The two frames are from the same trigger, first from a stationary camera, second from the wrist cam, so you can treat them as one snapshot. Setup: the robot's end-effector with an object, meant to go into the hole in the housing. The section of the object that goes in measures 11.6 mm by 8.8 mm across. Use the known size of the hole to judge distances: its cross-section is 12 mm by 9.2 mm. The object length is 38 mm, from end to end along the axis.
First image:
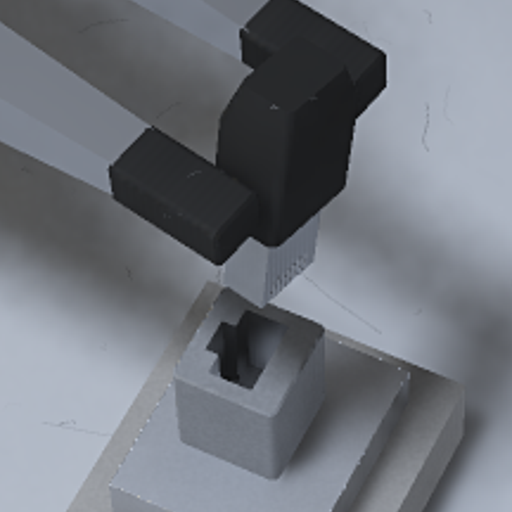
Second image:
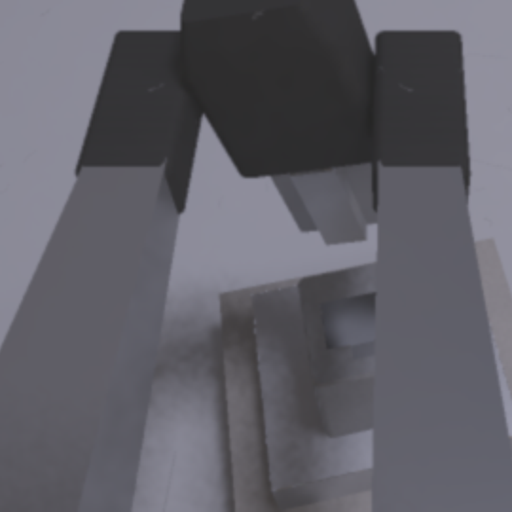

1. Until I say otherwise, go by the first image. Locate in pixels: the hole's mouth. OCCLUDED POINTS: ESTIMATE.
(248, 349)
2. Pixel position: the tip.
(268, 273)
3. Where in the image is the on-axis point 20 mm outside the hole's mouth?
(244, 271)
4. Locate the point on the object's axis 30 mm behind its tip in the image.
(288, 118)
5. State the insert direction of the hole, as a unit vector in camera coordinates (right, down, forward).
[0.02, 0.52, 0.85]
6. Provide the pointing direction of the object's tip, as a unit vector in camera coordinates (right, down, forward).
[-0.09, 0.63, 0.77]
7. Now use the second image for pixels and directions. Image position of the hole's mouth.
(365, 317)
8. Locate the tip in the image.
(348, 205)
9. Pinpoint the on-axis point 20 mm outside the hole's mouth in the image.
(354, 241)
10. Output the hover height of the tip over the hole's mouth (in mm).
22 mm
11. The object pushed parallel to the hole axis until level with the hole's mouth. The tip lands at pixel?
(361, 292)
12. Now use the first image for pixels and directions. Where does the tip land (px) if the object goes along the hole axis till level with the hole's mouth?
(272, 359)
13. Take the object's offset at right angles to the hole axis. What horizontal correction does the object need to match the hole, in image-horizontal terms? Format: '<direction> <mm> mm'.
left 3 mm
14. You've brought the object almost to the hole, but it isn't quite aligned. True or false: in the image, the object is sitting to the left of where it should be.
False
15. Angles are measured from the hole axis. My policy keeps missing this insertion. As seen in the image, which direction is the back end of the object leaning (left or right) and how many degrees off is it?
Right, 6.7 degrees
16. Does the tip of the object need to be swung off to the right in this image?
Yes.
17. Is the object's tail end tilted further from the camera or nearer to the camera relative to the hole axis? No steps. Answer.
Further
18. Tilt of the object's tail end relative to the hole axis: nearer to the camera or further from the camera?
Further
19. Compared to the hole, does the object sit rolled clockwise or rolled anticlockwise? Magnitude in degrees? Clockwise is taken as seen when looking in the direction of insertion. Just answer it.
Clockwise, 11.6°
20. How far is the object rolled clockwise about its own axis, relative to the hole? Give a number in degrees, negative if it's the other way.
11.6
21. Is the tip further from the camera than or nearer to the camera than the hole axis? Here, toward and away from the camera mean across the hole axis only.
Nearer
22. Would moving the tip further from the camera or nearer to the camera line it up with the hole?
Further
